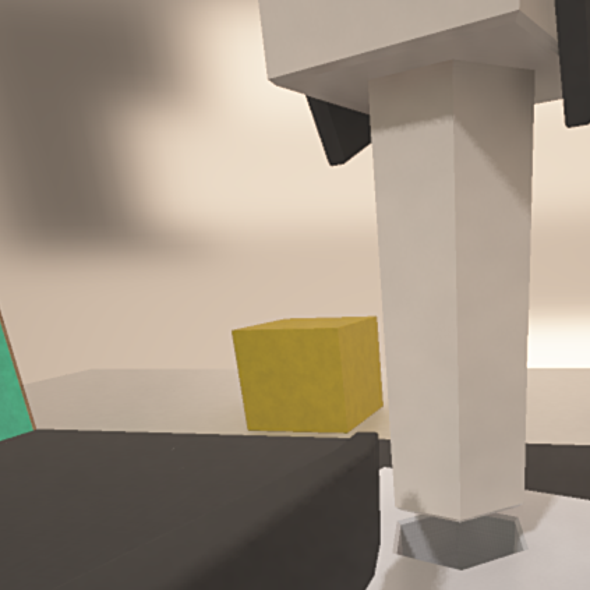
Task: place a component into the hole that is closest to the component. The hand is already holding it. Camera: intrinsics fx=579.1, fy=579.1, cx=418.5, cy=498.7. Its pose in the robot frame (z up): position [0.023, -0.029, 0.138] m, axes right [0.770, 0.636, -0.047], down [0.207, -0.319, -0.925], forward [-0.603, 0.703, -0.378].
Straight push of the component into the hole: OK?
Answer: Yes. It's lined up and straight, so slide it straight in.
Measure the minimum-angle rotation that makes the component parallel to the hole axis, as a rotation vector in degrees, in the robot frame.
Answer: [0, 0, 0]
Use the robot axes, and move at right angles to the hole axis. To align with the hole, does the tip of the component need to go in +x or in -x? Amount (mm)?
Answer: 0.0 mm
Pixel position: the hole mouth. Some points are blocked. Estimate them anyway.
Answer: x=458, y=534
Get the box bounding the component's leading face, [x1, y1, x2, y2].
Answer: [400, 475, 517, 520]
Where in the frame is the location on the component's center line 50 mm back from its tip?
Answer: x=453, y=288
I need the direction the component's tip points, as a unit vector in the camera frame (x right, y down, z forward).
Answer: [0.04, 0.93, 0.37]
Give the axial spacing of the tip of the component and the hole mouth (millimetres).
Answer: 10.9 mm
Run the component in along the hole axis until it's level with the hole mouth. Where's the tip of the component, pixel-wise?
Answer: x=458, y=534
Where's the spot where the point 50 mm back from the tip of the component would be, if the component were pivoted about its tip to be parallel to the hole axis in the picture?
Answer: x=453, y=288
